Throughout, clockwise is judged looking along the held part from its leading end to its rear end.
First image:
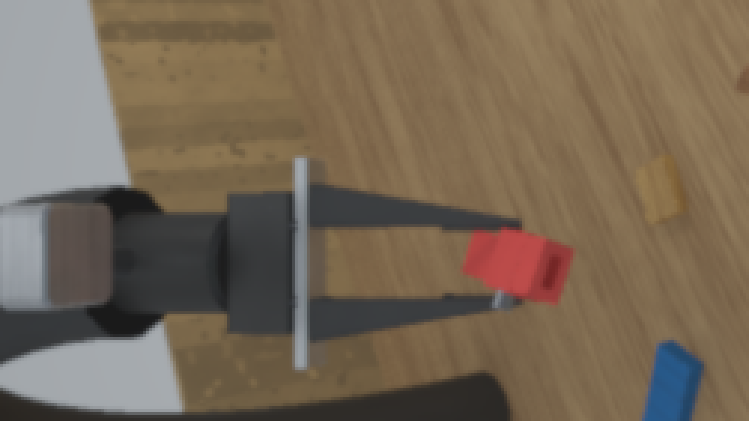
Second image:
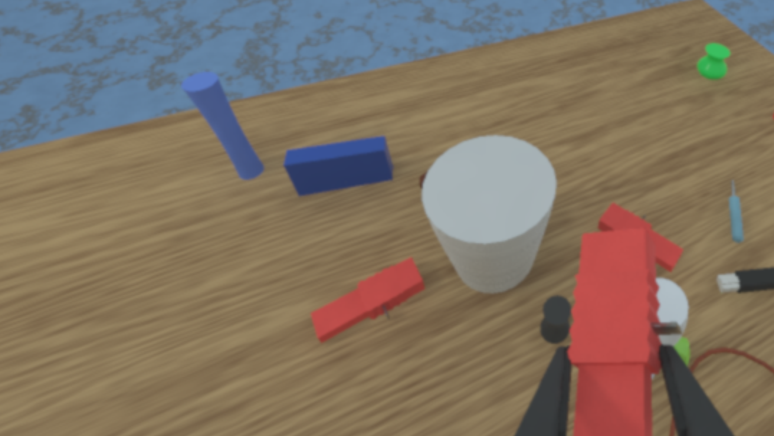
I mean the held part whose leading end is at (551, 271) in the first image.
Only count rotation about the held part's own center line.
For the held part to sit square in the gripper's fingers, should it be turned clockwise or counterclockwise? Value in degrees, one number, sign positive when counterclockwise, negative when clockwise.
+19
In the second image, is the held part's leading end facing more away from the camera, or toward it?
away
